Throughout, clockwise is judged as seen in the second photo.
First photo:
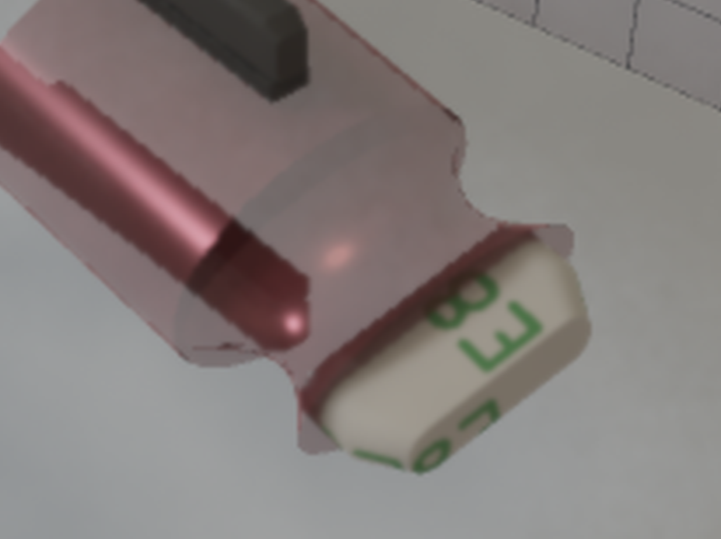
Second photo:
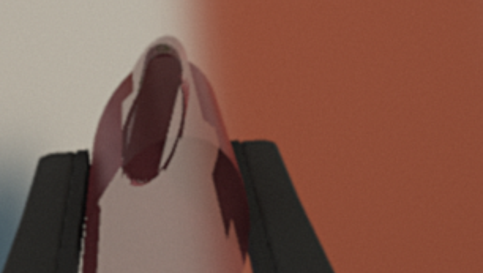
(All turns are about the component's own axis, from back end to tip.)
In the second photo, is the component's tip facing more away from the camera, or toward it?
Away

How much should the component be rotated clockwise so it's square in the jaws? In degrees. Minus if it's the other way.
-16

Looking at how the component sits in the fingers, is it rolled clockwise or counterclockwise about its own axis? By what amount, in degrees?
Clockwise, 16 degrees

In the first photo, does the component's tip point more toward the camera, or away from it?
Toward
